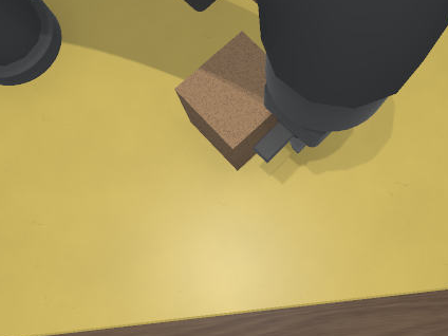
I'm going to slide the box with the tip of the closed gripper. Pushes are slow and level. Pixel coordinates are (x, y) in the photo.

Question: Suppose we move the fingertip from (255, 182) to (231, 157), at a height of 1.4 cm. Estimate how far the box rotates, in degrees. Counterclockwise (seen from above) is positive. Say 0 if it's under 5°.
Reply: -14
